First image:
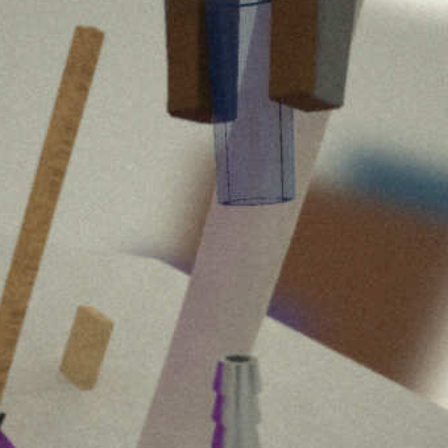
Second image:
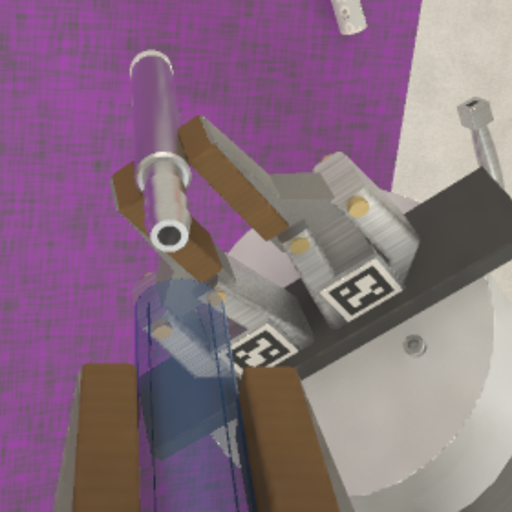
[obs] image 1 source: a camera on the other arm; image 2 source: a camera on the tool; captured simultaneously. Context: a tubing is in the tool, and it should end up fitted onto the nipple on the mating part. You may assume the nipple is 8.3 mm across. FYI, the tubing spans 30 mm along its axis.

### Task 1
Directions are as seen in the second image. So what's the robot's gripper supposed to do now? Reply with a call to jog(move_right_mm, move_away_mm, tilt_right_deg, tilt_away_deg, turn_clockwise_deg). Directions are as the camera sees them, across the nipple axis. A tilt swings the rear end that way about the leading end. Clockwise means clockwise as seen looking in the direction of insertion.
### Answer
jog(-0.2, 4.9, 1, -8, 0)
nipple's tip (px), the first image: [238, 358]
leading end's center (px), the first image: [256, 201]
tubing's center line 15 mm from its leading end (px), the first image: [252, 104]
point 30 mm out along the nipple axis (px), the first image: [243, 167]
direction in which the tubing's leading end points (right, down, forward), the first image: [0.07, 0.97, 0.23]
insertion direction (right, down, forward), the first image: [-0.01, 0.99, 0.13]
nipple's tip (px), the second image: [169, 236]
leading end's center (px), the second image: [179, 310]
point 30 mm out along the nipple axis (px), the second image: [183, 365]
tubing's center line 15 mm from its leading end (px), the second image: [187, 407]
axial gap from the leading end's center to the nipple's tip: 25 mm
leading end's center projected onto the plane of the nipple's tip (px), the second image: [167, 211]
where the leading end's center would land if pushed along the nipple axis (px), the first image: [251, 352]
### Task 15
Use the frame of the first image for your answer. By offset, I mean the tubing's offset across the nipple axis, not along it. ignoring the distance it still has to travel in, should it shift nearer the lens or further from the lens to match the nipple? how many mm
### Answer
nearer the lens, 4 mm
